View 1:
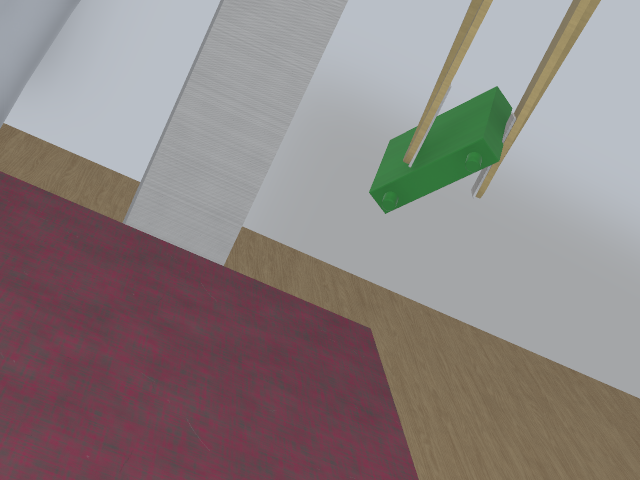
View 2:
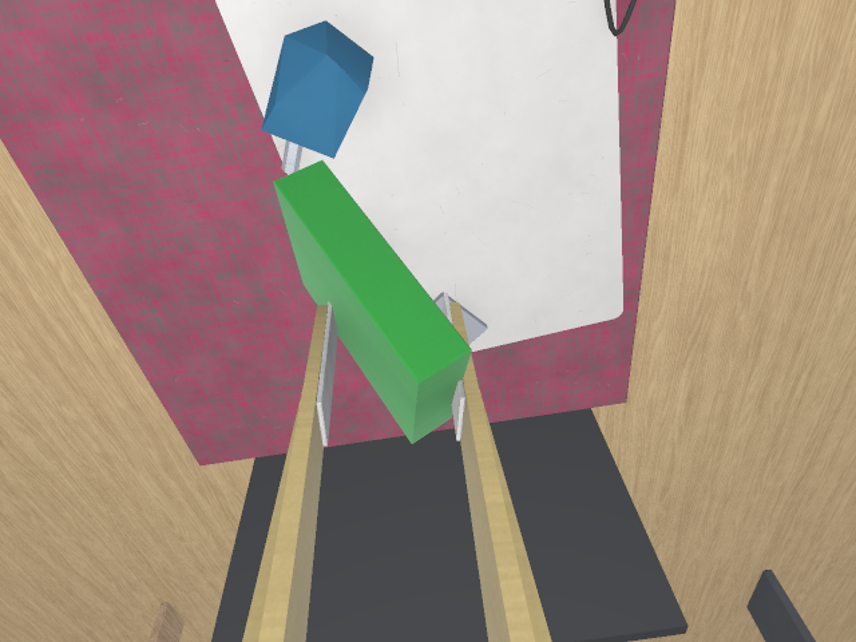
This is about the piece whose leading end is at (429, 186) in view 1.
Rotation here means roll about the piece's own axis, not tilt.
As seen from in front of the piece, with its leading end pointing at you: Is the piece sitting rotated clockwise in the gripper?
yes
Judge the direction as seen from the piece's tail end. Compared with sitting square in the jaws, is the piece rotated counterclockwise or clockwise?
counterclockwise
